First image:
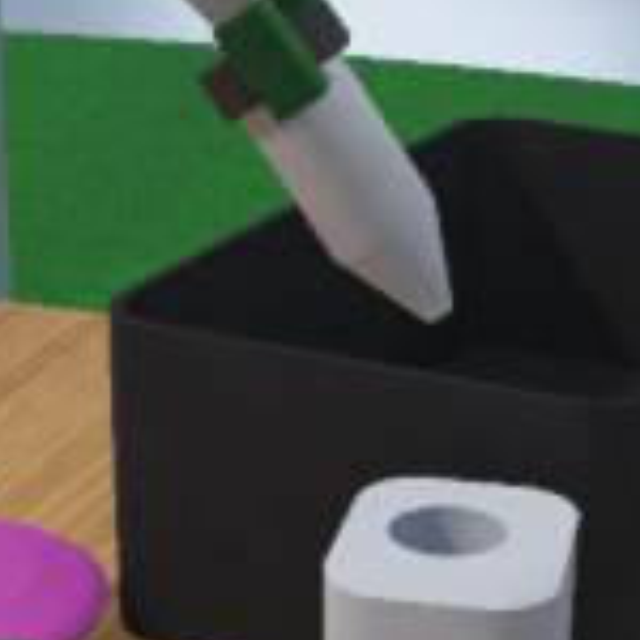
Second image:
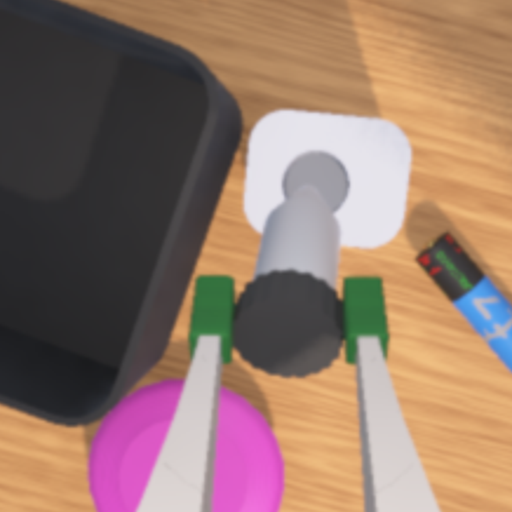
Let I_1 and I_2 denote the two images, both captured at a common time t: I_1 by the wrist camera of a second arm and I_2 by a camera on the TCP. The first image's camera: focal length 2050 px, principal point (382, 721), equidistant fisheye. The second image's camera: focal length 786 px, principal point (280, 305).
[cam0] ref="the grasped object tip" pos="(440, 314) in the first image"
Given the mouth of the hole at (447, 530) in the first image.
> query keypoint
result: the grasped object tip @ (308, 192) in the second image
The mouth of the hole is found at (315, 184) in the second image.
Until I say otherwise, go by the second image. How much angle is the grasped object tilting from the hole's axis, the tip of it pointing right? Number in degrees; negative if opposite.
4

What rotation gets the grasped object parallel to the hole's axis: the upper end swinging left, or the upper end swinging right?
Right

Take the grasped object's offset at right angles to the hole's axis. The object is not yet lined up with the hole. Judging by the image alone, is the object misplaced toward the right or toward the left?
Toward the left

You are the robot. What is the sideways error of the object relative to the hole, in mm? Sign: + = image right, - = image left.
-1.4 mm

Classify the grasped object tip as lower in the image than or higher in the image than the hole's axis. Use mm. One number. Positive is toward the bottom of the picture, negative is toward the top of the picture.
2.3

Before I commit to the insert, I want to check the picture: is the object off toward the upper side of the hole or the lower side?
It's off toward the lower side in the picture.

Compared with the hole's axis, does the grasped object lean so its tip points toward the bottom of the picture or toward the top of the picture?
Up

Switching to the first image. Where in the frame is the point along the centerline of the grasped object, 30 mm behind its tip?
(326, 141)

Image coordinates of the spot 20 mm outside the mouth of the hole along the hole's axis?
(452, 406)

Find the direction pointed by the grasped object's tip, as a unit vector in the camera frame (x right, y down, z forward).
[0.54, 0.78, 0.32]

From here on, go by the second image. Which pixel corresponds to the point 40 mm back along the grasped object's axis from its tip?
(290, 311)

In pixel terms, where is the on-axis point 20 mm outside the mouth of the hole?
(315, 183)

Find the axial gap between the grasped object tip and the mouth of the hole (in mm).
33.6 mm

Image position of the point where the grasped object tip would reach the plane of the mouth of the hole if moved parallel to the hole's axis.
(310, 193)

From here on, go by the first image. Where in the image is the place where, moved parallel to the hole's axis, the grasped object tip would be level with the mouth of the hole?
(432, 525)
